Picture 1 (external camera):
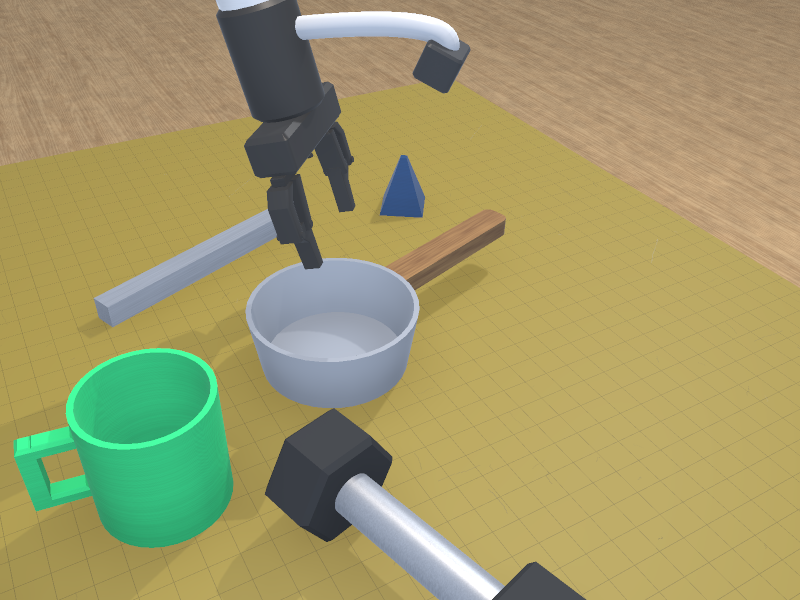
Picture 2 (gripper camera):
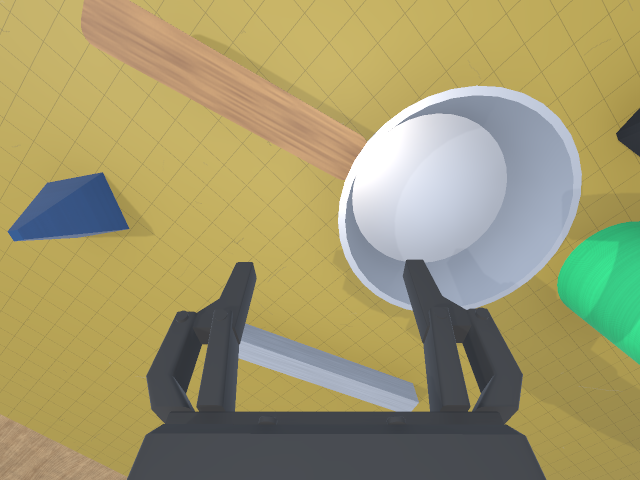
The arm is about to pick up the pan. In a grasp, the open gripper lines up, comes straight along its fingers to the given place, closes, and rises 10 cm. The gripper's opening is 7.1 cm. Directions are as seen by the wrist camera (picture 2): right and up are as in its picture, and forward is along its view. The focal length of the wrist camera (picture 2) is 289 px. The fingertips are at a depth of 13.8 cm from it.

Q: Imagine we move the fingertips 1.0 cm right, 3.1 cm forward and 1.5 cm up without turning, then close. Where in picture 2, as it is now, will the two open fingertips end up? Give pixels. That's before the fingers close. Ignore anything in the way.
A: (283, 240) and (405, 238)

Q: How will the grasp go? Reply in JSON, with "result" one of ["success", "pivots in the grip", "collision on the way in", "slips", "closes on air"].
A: {"result": "pivots in the grip"}

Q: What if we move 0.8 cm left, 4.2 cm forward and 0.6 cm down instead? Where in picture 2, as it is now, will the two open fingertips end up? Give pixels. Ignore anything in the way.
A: (257, 272) and (372, 270)

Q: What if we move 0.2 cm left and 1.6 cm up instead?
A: (250, 237) and (399, 235)

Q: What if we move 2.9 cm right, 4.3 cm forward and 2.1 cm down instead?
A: (317, 296) and (431, 295)

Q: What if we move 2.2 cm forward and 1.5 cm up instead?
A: (263, 239) and (392, 237)
